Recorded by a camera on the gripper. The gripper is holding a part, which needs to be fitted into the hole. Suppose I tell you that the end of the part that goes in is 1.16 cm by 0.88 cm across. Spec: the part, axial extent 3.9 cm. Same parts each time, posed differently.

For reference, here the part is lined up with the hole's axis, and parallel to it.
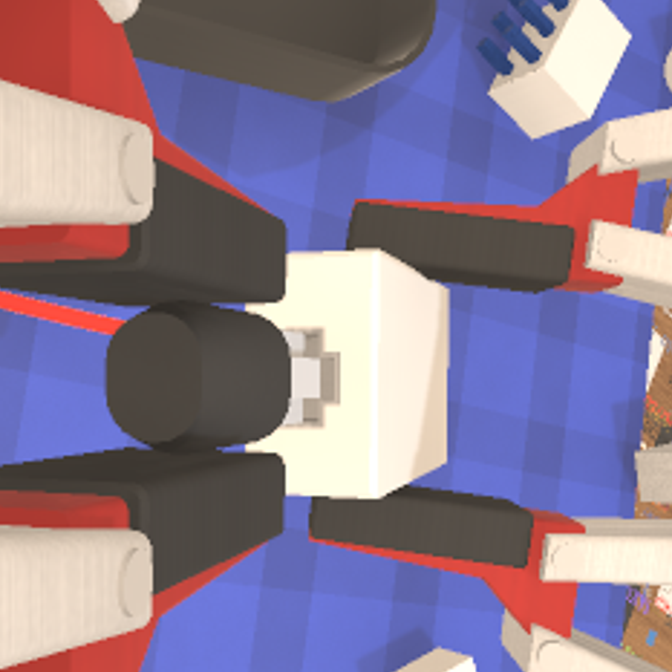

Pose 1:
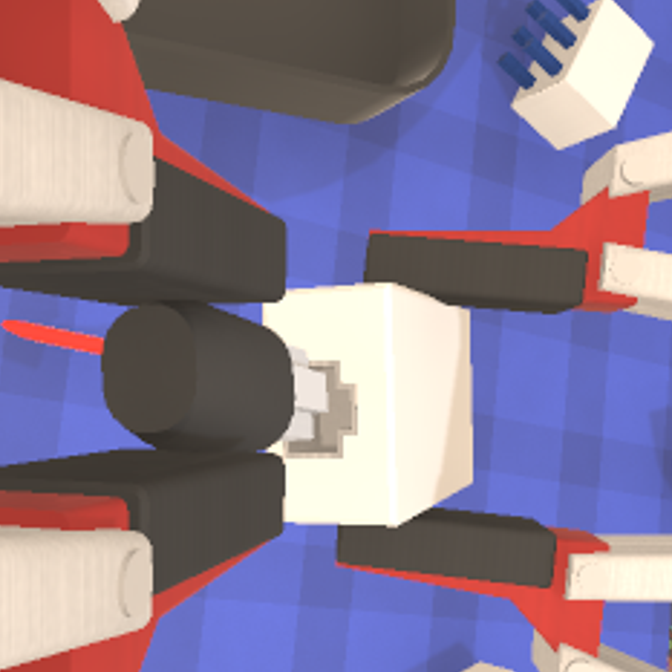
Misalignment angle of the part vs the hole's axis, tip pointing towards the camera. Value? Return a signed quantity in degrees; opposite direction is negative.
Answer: -1

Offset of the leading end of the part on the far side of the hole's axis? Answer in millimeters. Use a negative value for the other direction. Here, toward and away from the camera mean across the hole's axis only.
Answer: -0.3

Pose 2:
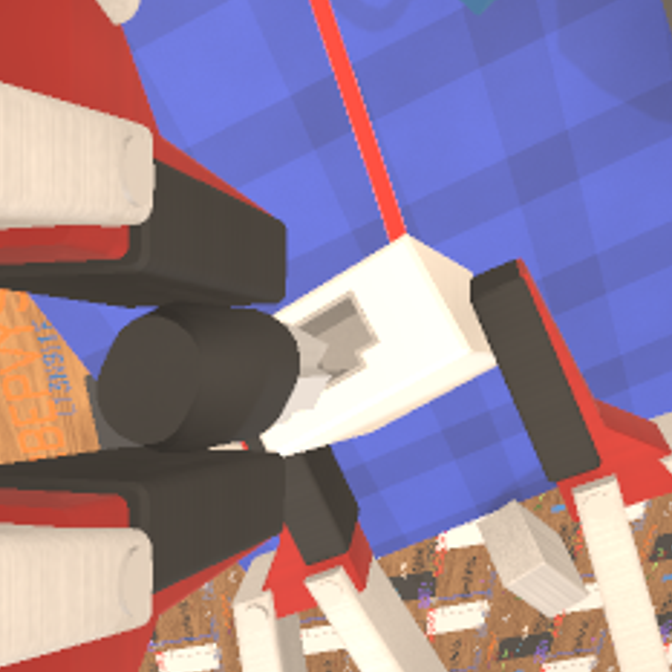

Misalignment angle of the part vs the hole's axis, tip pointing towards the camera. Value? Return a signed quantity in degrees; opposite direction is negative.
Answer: 1

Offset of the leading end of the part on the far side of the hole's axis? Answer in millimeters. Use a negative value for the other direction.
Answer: 0.4
